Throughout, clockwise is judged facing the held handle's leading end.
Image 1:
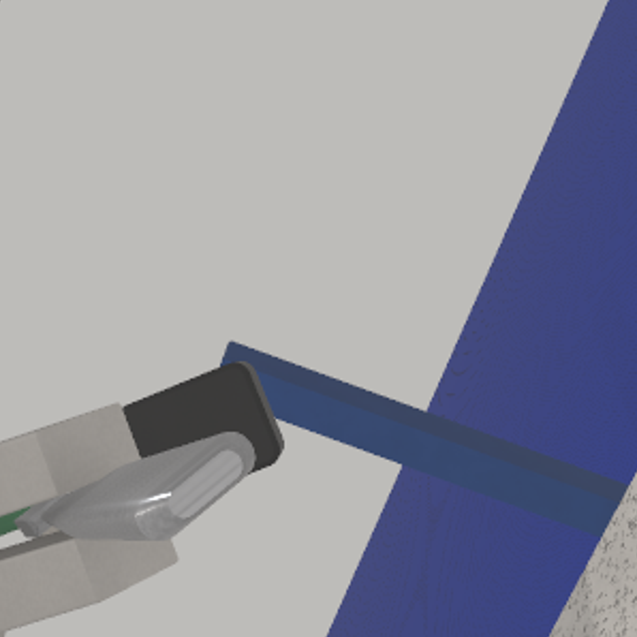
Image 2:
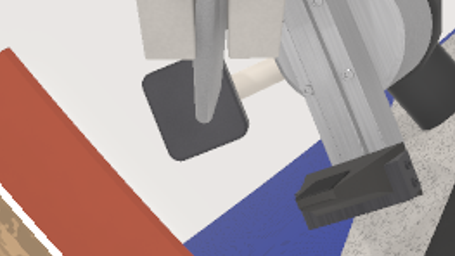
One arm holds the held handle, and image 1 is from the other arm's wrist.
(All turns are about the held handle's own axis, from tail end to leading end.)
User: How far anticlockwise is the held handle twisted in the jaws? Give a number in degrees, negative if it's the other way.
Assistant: 17
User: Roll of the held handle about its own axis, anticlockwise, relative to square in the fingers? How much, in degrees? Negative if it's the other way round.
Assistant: 17
